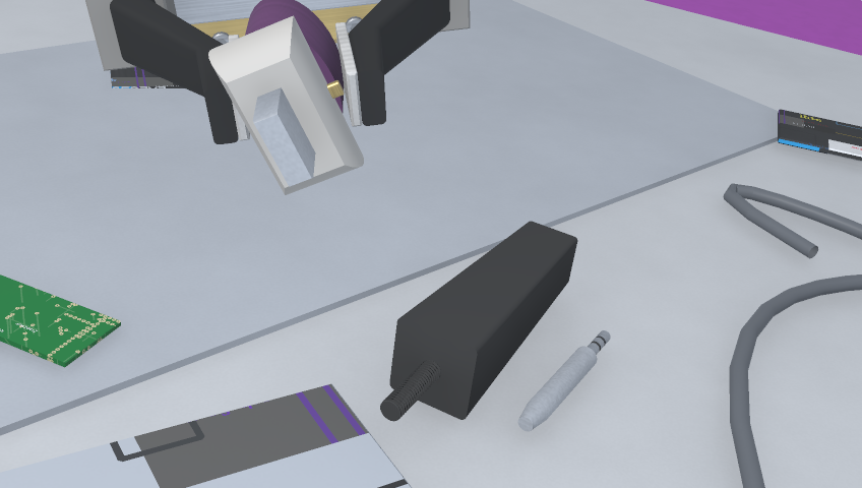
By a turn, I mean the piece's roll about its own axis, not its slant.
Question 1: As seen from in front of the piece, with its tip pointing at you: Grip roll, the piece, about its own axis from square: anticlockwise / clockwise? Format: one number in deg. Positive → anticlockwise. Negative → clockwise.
18
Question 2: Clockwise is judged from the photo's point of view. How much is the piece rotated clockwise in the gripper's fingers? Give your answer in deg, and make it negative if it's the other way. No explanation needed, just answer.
-18
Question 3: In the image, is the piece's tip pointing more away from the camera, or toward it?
Toward
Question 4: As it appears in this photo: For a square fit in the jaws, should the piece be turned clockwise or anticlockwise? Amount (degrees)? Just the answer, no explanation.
Clockwise, 18 deg
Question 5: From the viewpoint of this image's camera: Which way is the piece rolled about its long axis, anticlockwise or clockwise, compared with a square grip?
Anticlockwise
